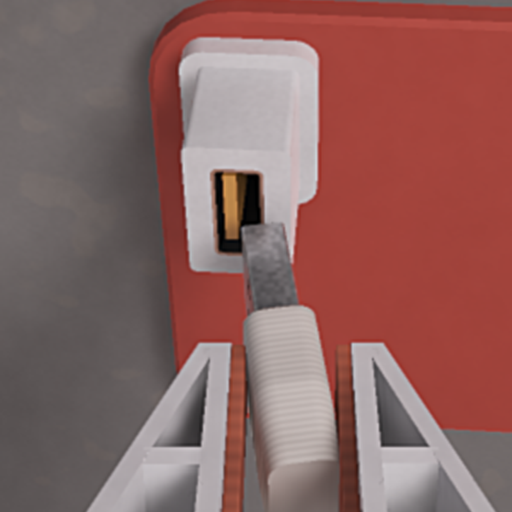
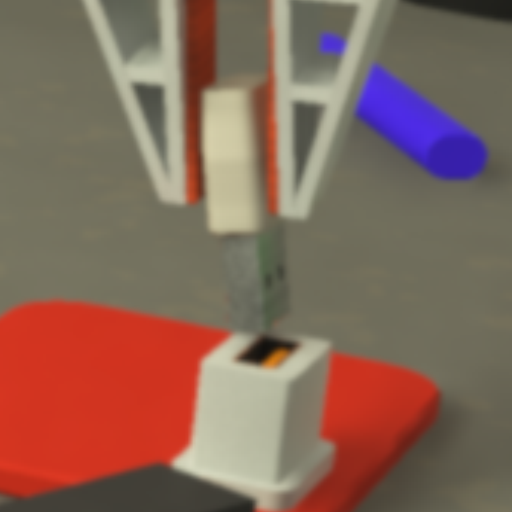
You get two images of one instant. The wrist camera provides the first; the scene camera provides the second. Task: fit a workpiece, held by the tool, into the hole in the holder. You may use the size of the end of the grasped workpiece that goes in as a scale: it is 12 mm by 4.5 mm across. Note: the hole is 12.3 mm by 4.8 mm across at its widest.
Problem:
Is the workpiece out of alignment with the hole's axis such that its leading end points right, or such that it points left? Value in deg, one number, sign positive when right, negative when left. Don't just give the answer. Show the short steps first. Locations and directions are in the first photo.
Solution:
Leading end at [263, 260]
20 mm back along its center line: [290, 417]
If it were straight, that would be at [245, 416]
The difference has a component of 44.8 px right
At about 10.38 px/mm, that's 44.8 / 10.38 = 4.3 mm
Its back end leans asin(4.3 / 20) = 12° that way, so its leading end points left
Answer: -12
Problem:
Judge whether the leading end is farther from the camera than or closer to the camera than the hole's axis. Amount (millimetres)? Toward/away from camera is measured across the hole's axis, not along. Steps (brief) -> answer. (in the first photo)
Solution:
The first photo: leading end at [263, 260], hole at [238, 213]
The second photo: leading end at [260, 323], hole at [268, 352]
Let g be the gap along the axis, d the offset away from the first photo's camera, and s the offset to the right in the first photo
s ≈ 3.3 mm
In the first photo it looks 4.6 mm out along the axis: 0.72 g + 0.69 d - 0.01 s = 4.6
In the second photo it looks 3.3 mm out along the axis: 0.96 g + 0.26 d + 0.1 s = 3.3
Solving: g = 1.8 mm, d = 4.9 mm
Answer: farther, 4.9 mm
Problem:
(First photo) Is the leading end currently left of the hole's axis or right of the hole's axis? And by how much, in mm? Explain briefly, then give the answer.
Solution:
Leading end at [263, 260], hole at [238, 213]
Gap along the axis ≈ 1.8 mm
Pushed straight in, it lands at [264, 247]
Its miss has a component of 30.6 px right
Scale that way ≈ 9.29 px/mm
Offset = 30.6 / 9.29 = 3.3 mm
Answer: right, 3.3 mm
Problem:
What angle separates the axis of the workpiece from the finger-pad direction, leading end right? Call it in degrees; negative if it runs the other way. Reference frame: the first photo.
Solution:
-8
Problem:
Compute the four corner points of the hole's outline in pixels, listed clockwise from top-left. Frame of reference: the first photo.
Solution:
[213, 171], [259, 173], [262, 254], [218, 252]
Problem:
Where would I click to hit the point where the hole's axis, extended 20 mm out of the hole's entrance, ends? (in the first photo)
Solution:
[217, 366]
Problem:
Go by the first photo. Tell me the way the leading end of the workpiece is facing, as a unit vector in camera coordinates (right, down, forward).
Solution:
[-0.15, -0.64, 0.76]
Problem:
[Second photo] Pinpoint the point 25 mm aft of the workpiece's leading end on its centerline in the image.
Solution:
[244, 118]
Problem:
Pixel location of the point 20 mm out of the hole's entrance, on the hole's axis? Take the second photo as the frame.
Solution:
[289, 190]
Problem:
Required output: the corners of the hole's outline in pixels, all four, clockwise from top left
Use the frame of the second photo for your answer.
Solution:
[234, 360], [263, 336], [301, 344], [273, 368]
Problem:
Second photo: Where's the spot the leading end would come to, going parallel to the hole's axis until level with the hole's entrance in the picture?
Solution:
[258, 337]
